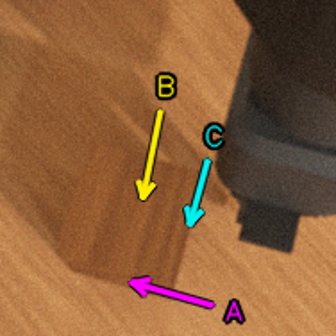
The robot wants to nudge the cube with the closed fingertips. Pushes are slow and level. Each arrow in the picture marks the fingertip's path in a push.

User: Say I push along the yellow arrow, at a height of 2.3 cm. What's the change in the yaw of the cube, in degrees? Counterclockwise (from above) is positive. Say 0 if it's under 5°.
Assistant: 0
